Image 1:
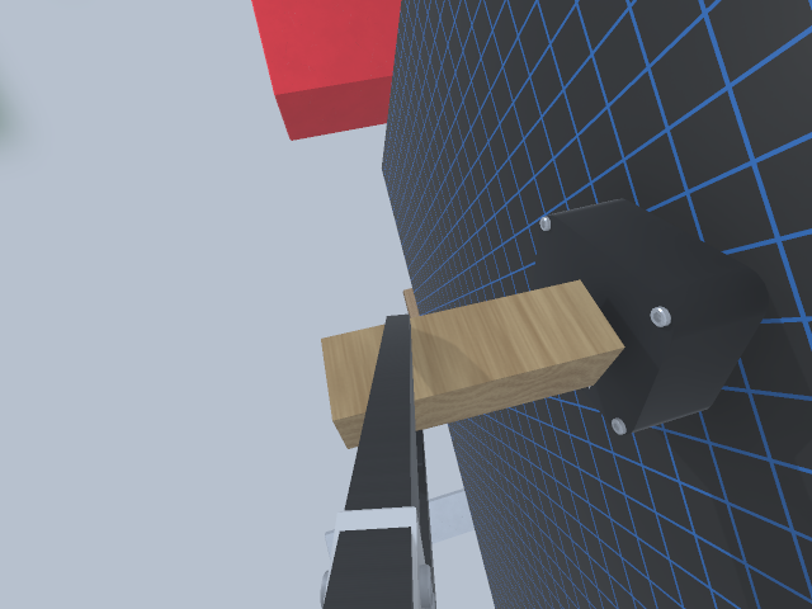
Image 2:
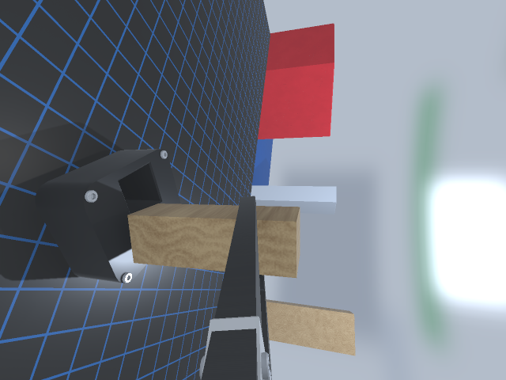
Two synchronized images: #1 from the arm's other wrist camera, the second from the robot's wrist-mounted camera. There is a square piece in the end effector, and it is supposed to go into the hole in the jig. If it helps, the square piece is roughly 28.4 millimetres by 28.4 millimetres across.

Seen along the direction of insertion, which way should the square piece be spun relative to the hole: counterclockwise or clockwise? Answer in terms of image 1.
It should be spun counterclockwise.
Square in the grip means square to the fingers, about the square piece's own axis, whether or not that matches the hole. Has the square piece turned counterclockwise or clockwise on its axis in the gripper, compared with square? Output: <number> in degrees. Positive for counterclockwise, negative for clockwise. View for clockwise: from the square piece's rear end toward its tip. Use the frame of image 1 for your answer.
-22
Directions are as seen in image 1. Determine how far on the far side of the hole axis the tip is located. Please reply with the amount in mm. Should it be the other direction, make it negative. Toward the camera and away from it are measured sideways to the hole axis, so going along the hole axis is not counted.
-25
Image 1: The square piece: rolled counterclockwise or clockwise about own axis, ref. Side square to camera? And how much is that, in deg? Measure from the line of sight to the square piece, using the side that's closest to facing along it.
Counterclockwise, 25°
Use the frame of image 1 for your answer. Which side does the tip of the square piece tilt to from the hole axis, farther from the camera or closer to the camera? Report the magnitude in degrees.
Closer, 1°
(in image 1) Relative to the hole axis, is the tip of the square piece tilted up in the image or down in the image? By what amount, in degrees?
Down, 2°
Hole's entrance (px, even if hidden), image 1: (574, 338)
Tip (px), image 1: (587, 333)
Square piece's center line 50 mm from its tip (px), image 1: (455, 365)
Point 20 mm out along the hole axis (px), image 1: (530, 350)
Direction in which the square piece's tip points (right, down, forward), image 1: [0.97, -0.22, 0.11]
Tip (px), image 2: (146, 231)
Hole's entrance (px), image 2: (142, 191)
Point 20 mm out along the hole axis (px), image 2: (169, 192)
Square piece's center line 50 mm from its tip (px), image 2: (222, 235)
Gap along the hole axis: 8 mm
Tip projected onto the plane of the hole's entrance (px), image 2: (136, 230)
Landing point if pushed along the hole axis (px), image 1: (607, 328)
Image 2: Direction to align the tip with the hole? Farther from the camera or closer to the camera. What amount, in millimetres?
Farther, 3 mm
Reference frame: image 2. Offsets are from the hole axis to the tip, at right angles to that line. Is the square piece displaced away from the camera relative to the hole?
No
